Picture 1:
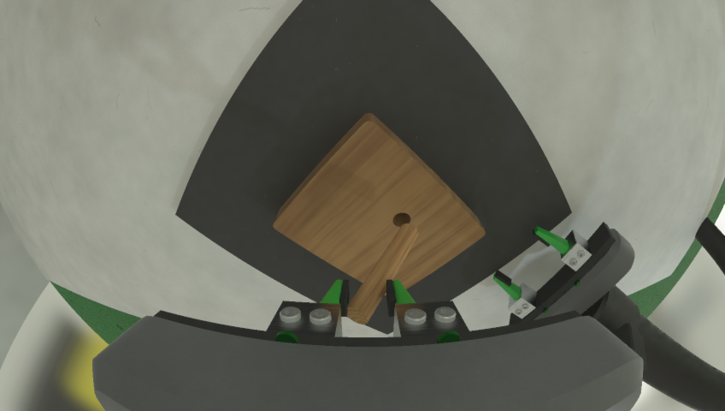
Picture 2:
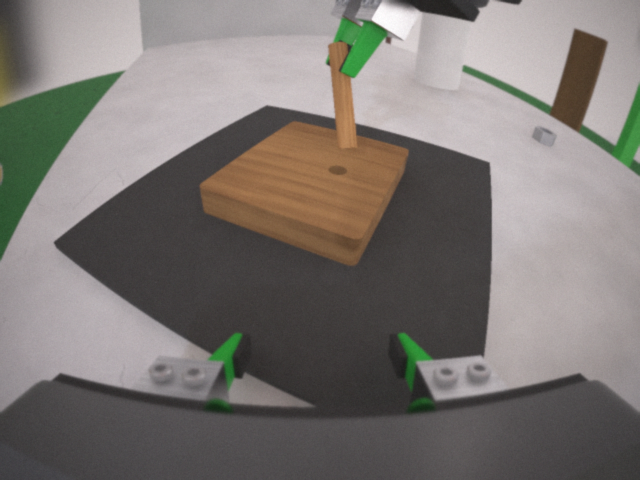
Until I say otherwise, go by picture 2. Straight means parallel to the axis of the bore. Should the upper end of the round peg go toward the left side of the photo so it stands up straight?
No

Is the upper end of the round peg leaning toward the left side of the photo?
Yes

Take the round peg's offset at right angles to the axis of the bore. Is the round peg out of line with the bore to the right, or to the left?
right

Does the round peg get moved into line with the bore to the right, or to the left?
left

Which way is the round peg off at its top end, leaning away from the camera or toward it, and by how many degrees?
Away from the camera, 25.8°

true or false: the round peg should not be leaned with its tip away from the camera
false

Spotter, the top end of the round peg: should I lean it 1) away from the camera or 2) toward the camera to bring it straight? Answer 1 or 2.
2
